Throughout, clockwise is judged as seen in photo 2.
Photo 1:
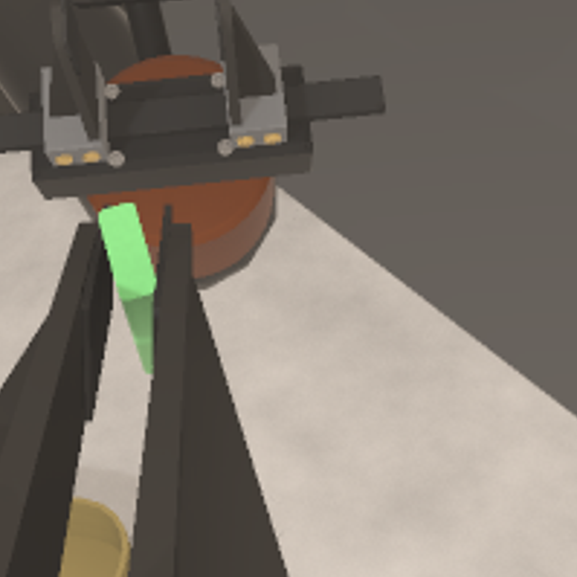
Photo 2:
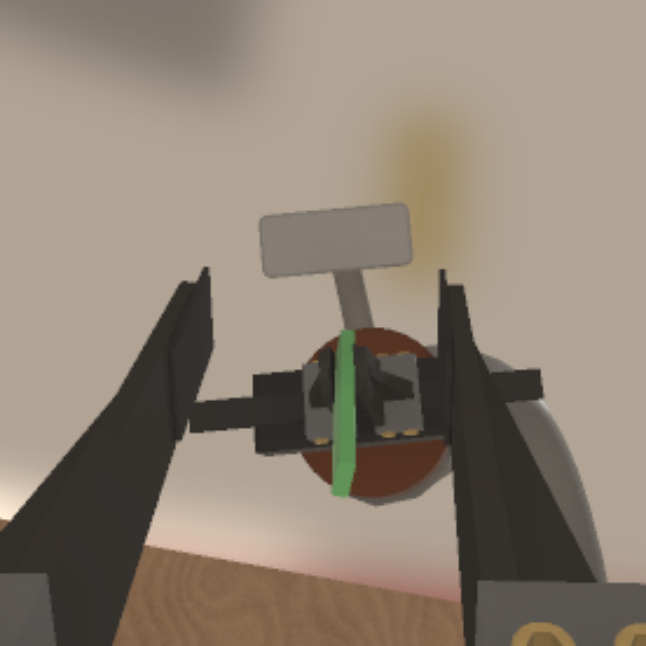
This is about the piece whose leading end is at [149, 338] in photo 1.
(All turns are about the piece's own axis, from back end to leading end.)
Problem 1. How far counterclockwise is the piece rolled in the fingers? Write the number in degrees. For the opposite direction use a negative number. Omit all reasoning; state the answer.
-18

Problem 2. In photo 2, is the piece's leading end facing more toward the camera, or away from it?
toward
